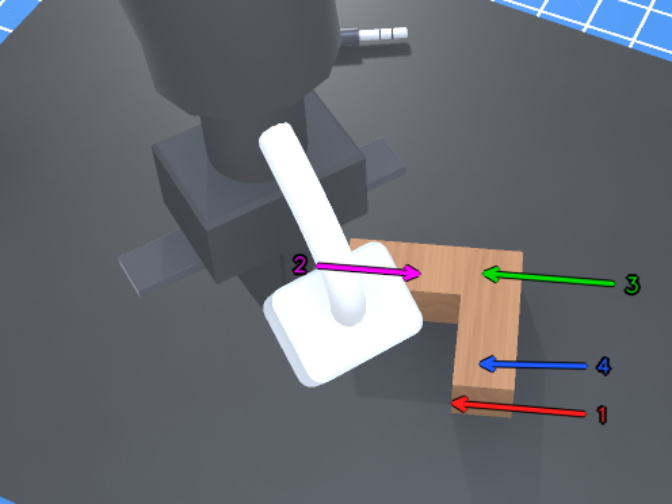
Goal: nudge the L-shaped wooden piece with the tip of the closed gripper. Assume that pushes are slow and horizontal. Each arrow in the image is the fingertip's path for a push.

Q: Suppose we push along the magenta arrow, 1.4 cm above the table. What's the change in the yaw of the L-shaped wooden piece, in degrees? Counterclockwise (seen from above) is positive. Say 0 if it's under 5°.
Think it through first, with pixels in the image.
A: The push goes from (318, 265) to (416, 273).
In the image, it goes mostly right.
The center of mass is at (452, 309).
The push's line passes above the center of mass.
Pushing right, above the center of mass, turns it clockwise.
Answer: -16
